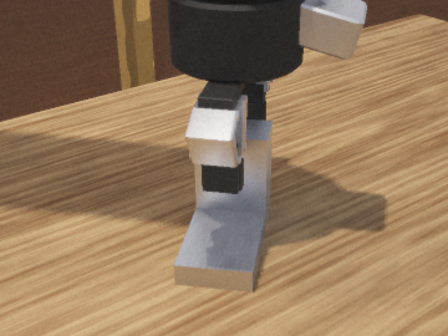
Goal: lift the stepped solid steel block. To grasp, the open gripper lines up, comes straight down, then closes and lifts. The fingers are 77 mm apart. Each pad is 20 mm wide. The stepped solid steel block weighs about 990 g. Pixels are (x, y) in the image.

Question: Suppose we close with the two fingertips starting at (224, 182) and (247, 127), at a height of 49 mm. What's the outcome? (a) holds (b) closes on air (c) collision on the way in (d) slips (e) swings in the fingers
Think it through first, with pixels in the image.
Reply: Way in: clear.
The fingers overlap it by 16 mm from their tips.
Width at the pads: 29 mm
Once gripped, the pads press on it head-on.
Weight: about 990 g
Center of mass: (230, 196), 14 mm horizontally from the middle of where it's gripped
The pads can hold that.
Answer: a
